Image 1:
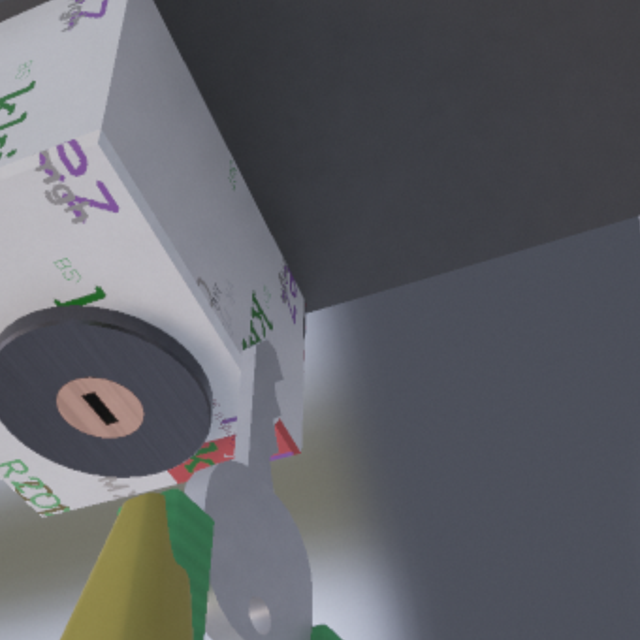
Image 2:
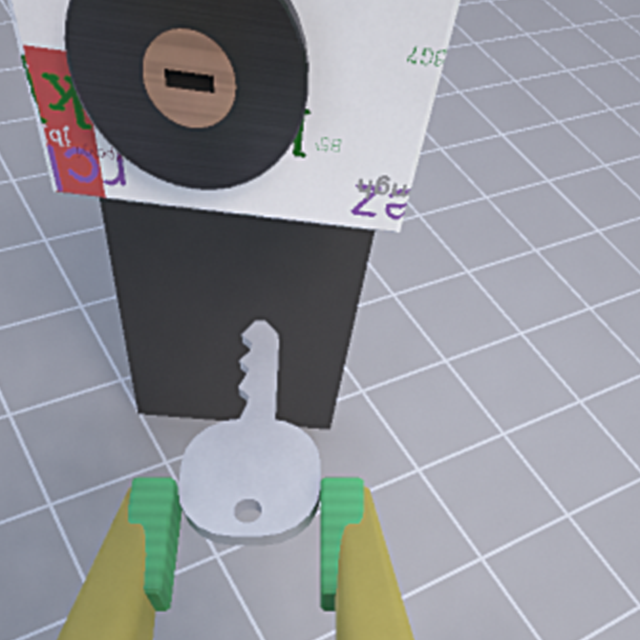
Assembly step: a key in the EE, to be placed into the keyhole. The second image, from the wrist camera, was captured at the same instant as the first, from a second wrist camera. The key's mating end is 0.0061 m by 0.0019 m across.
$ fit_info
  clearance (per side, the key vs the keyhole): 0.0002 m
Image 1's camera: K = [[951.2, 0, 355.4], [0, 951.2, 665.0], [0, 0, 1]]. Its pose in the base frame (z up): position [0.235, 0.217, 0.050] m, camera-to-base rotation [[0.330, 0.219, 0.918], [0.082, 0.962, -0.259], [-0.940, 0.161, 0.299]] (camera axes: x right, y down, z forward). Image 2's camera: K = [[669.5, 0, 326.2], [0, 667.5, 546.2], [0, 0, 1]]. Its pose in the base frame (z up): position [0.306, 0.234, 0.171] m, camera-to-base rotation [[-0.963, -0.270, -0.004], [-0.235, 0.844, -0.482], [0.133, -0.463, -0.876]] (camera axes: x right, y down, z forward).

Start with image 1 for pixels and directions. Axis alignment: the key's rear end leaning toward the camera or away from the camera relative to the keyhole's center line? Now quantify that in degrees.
0°

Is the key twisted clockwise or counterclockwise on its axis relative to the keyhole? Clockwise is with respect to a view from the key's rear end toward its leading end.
Counterclockwise

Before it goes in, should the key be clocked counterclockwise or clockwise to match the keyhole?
clockwise

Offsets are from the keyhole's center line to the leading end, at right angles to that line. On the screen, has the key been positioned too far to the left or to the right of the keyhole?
It has been positioned too far to the right.

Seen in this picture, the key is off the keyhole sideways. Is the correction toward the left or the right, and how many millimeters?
Toward the left, 19.6 mm

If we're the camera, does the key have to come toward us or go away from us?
away from us

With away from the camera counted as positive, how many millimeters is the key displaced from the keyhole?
-27.1 mm

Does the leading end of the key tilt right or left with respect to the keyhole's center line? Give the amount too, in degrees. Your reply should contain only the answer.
0°
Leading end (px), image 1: [264, 347]
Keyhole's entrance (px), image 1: [100, 408]
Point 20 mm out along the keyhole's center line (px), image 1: [81, 522]
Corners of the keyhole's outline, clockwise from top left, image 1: [80, 395], [94, 391], [119, 421], [106, 425]
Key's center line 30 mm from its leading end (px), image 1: [251, 558]
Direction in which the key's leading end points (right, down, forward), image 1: [0.00, -0.88, 0.47]
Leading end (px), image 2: [260, 325]
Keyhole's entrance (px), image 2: [189, 81]
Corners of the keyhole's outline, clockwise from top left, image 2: [164, 68], [214, 75], [214, 93], [165, 86]
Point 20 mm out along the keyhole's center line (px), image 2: [173, 175]
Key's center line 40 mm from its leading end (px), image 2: [247, 532]
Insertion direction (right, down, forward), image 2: [0.00, -0.88, 0.47]
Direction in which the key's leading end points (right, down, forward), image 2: [0.00, -0.88, 0.47]
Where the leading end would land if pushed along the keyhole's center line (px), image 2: [263, 282]
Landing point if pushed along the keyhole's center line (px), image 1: [268, 285]
